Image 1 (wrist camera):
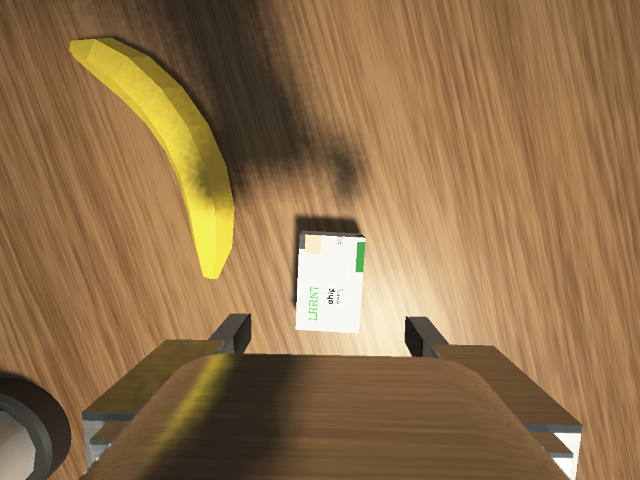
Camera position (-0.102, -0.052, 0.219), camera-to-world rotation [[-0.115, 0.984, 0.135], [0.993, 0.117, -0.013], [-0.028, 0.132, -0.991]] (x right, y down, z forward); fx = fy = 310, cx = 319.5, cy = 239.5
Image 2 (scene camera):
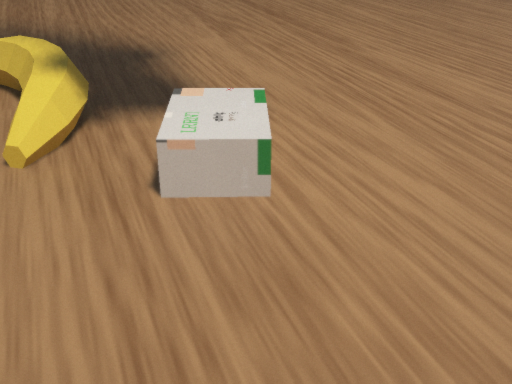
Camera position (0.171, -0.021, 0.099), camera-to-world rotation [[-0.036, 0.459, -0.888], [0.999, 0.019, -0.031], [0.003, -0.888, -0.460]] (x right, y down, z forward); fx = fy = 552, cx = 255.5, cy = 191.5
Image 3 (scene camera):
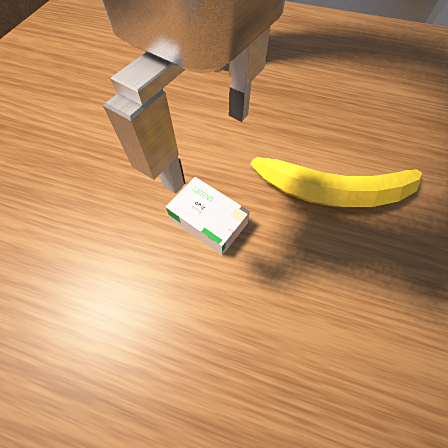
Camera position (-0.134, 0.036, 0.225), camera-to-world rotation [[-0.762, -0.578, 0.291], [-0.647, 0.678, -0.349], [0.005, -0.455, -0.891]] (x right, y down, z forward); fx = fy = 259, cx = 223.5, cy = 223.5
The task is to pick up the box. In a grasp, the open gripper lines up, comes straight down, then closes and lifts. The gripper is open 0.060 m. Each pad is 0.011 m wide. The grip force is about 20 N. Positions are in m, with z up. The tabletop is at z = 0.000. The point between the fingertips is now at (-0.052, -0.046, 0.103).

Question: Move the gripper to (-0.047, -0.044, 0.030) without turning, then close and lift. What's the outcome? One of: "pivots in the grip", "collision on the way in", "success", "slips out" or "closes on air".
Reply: closes on air
